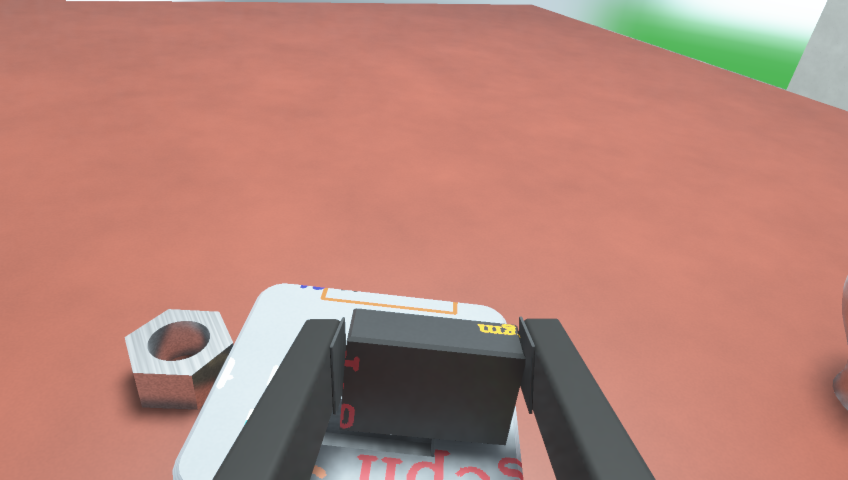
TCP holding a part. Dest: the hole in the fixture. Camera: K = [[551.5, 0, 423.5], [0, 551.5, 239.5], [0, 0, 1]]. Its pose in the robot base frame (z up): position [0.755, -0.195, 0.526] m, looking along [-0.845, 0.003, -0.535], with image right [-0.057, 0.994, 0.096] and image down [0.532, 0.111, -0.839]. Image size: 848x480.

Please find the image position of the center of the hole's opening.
(354, 422)
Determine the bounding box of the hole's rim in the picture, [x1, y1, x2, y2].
[264, 391, 436, 457]
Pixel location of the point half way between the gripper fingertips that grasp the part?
(432, 347)
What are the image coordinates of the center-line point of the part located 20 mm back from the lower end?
(434, 347)
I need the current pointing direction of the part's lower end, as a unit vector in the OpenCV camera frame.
[-0.12, 0.90, 0.41]
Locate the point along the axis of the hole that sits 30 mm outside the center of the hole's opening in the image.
(358, 323)
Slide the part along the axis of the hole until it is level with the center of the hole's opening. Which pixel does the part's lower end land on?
(421, 429)
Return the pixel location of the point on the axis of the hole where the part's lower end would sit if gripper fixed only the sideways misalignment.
(354, 413)
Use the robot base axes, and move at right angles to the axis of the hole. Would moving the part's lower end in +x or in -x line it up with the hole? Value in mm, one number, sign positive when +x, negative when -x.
0.2
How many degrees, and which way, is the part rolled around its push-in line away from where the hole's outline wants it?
2.5° counterclockwise.
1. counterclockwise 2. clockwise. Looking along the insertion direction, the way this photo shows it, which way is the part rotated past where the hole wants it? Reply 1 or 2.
1
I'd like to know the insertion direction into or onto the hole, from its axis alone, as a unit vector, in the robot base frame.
[0.00, 0.00, -1.00]
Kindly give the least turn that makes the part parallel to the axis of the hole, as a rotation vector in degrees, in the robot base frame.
[1, 8, 0]
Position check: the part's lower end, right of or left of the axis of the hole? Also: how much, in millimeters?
Right, 15.4 mm
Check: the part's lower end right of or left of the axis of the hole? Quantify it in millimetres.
Right, 15.4 mm
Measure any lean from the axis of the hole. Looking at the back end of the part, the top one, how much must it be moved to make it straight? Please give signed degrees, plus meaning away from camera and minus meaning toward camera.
-8.2°
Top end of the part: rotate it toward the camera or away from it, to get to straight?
Toward
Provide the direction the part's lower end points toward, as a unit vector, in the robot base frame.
[0.14, -0.02, -0.99]
